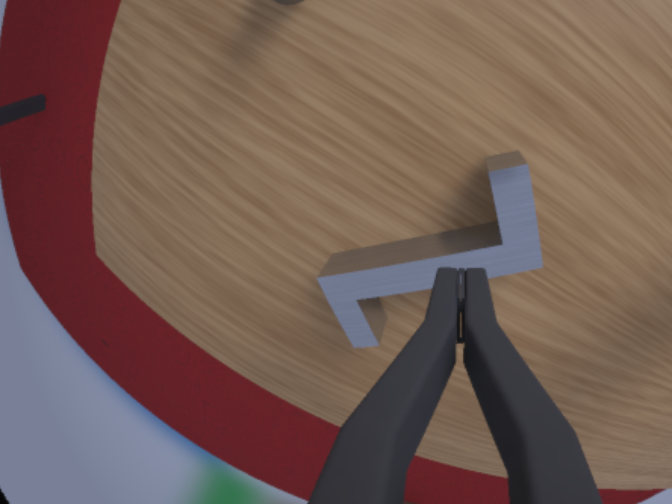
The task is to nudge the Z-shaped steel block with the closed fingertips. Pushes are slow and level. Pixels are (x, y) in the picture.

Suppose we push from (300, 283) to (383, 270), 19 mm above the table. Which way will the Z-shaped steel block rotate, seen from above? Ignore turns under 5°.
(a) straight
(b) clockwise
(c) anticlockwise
a

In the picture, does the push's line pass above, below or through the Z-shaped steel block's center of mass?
Through it

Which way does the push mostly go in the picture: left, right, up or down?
right
